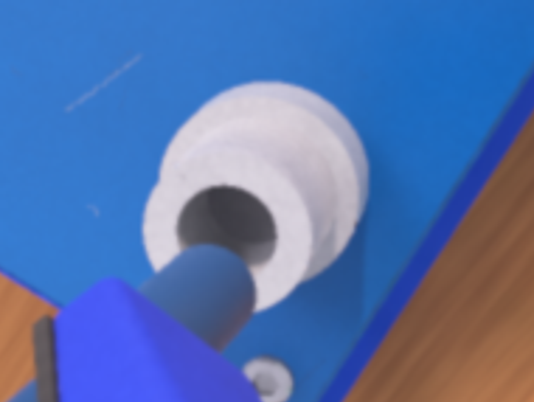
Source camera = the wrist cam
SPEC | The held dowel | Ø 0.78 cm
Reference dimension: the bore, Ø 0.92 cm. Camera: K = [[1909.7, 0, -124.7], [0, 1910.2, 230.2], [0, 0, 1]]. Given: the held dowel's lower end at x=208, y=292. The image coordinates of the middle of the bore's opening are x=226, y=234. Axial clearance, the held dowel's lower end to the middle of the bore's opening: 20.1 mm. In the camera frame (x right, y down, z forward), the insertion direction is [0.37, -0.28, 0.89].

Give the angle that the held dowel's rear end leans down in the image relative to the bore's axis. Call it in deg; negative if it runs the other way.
-3

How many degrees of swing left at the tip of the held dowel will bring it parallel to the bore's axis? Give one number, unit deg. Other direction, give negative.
+3

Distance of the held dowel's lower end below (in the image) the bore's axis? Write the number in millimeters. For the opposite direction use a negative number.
-1.3
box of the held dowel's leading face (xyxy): [161, 244, 256, 339]
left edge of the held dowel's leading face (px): x=161, y=285
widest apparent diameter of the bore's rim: 103 px
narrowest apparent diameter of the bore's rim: 96 px
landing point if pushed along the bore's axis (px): x=258, y=223
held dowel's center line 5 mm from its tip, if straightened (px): x=194, y=311
